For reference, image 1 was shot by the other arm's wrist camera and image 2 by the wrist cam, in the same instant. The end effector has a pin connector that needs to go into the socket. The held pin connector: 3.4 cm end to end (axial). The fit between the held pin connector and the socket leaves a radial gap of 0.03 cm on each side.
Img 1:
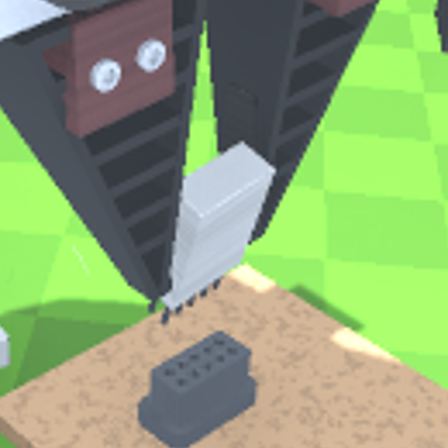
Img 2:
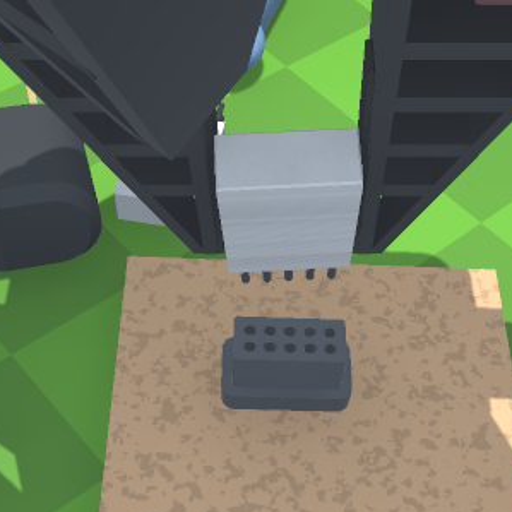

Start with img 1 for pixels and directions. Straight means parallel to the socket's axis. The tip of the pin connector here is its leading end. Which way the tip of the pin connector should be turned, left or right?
It should be turned to the right.

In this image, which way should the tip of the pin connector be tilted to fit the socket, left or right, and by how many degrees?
Right, 10 degrees

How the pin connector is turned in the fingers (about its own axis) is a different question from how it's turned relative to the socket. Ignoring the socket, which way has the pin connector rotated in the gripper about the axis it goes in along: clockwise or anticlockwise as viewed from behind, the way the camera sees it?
anticlockwise

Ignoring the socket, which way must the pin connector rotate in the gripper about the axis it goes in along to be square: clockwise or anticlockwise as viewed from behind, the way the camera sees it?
clockwise

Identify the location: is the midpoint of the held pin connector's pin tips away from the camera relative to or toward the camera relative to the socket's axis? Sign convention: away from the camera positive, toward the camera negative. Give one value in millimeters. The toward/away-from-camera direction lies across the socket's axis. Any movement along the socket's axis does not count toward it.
2.3

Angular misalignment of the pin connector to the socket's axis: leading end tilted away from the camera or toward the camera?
away

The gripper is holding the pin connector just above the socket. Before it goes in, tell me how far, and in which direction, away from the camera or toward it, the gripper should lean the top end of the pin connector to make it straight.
15 degrees, away from the camera

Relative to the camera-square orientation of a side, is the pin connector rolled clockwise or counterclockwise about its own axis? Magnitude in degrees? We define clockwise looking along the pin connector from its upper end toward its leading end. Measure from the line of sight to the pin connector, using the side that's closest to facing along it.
clockwise, 30°
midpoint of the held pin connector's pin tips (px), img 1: (183, 298)
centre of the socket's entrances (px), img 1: (201, 361)
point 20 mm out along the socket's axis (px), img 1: (207, 279)
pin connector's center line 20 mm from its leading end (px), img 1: (205, 230)
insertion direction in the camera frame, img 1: [-0.03, 0.82, 0.57]
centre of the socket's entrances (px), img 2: (290, 338)
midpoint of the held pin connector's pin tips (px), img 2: (287, 267)
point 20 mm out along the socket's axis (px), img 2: (299, 262)
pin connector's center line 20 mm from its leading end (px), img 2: (287, 210)
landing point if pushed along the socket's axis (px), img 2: (282, 317)
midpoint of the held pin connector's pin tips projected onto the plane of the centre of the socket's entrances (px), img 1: (180, 352)

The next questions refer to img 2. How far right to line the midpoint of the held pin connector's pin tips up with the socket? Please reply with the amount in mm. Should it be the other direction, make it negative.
1.7
